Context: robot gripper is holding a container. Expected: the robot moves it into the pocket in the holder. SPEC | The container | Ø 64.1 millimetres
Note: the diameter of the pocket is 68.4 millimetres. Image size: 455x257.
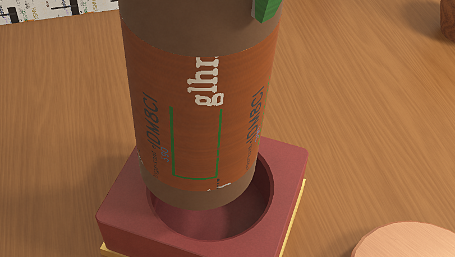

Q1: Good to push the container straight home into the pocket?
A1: No. Swing the container's back end 2.5 degrees left, pivoting on its leading end. Shift the container 0.7 cm right and 0.8 cm towards the camera. Then guide it straight in.
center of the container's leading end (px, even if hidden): (197, 162)
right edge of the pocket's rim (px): (270, 181)
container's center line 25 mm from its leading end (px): (198, 134)
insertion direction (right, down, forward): [-0.02, 0.62, 0.78]
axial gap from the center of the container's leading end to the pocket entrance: 1.1 cm
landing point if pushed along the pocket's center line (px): (198, 173)
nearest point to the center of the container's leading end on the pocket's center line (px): (210, 172)
